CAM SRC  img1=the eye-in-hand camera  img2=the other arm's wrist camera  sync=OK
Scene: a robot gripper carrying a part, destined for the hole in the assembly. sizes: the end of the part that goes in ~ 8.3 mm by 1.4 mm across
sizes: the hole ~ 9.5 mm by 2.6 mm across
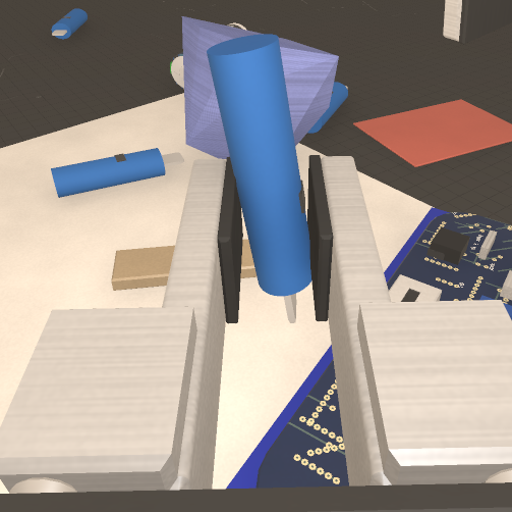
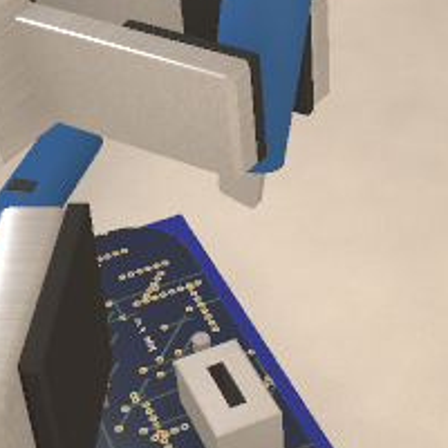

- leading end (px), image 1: (293, 312)
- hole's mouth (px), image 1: (407, 301)
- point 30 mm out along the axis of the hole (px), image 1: (429, 195)
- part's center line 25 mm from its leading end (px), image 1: (272, 203)
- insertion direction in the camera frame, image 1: [0.00, 0.80, 0.59]
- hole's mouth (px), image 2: (226, 384)
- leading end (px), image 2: (238, 199)
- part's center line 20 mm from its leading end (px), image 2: (253, 95)
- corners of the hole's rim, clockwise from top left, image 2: (207, 367), (222, 362), (245, 401), (230, 407)
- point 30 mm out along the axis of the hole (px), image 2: (209, 240)
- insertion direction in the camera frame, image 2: [0.03, 0.68, 0.73]
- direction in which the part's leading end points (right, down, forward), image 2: [-0.15, 0.73, 0.66]
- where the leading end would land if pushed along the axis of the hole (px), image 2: (242, 251)
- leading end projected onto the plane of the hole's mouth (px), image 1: (292, 351)

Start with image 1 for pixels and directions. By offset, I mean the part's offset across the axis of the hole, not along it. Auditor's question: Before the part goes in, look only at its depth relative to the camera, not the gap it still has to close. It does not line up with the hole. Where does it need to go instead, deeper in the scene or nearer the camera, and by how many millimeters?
Deeper in the scene, 20.9 mm

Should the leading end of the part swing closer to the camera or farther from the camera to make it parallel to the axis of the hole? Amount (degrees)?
4.3 deg farther

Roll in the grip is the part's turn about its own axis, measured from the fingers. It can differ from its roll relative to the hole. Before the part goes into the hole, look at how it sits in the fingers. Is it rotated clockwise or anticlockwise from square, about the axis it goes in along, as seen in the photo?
It's rotated clockwise from square.

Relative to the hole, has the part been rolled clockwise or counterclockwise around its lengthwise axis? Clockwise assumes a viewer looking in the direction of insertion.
counterclockwise

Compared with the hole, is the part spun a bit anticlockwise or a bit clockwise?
anticlockwise

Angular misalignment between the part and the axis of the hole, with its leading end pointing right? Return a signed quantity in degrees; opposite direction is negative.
+10.7

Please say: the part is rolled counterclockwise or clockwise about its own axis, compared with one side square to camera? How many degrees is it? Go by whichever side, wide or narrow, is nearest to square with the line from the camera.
8.4 deg clockwise

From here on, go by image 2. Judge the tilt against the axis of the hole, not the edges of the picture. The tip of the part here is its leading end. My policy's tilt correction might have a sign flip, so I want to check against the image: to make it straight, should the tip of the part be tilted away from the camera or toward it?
The tip should be tilted away from the camera.

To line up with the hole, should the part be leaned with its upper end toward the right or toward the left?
Its upper end should be leaned toward the left.

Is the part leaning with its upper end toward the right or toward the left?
Its upper end is leaning toward the right.
